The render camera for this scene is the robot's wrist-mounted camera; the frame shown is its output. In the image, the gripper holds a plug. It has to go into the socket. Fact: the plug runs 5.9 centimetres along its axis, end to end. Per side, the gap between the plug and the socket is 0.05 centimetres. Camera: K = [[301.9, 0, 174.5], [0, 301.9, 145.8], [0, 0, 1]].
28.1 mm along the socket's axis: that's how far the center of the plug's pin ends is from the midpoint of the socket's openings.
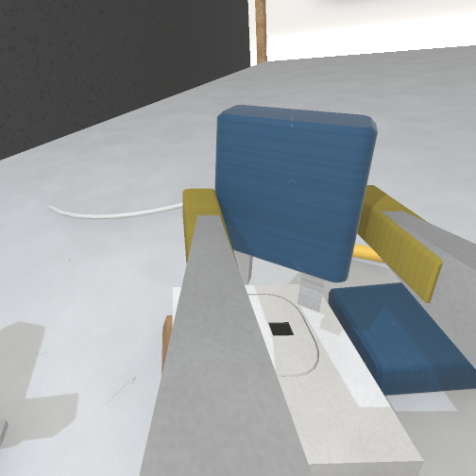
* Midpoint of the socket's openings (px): [252, 329]
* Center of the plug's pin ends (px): [272, 291]
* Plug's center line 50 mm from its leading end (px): [288, 147]
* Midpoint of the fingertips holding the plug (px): [277, 202]
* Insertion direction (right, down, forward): [0.02, 0.95, 0.32]
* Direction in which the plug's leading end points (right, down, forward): [0.02, 0.95, 0.32]
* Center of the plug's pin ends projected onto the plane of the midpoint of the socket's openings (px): [266, 353]
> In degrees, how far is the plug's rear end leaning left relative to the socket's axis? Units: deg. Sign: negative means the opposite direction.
0
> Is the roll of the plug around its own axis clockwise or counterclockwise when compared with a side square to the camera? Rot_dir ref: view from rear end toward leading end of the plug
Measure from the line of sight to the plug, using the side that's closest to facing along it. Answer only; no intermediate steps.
Clockwise
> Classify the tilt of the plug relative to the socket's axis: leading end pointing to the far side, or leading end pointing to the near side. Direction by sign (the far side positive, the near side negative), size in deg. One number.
0
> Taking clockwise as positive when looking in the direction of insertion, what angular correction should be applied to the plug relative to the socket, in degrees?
-31°
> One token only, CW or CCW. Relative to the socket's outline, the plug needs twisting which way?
CCW
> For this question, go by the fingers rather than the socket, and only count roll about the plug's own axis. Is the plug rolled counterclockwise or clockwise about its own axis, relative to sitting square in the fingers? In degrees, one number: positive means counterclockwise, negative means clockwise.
-31
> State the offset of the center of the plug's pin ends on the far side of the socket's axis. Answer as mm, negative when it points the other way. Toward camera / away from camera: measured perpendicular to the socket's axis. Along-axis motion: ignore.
-8.3
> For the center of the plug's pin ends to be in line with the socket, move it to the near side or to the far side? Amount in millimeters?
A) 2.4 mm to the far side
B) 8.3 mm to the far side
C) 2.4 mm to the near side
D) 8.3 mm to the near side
B
